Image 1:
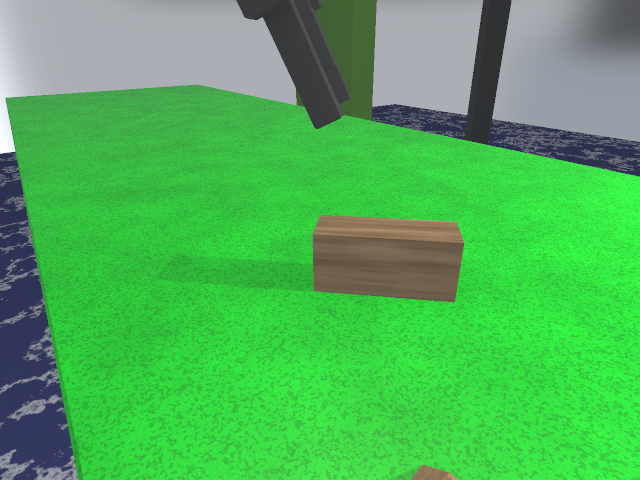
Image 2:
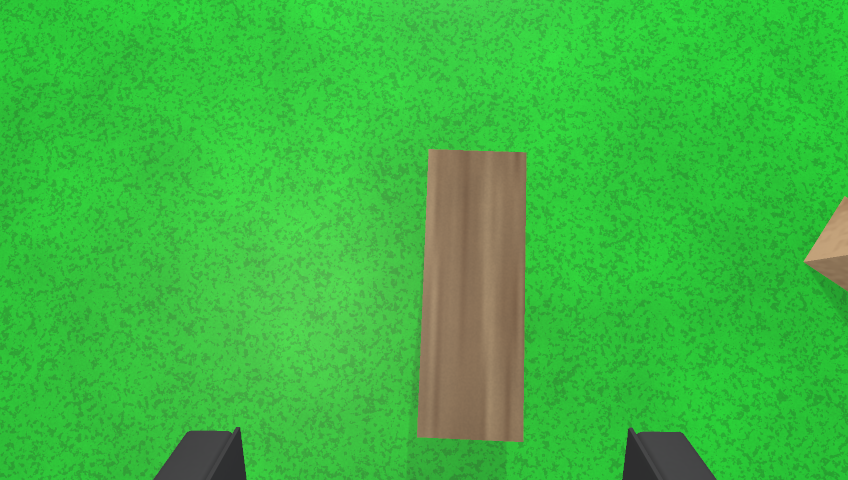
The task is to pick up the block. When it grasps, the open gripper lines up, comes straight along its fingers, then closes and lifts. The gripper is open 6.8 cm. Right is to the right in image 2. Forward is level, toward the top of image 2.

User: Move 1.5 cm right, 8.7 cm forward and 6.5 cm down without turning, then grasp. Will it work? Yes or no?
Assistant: No
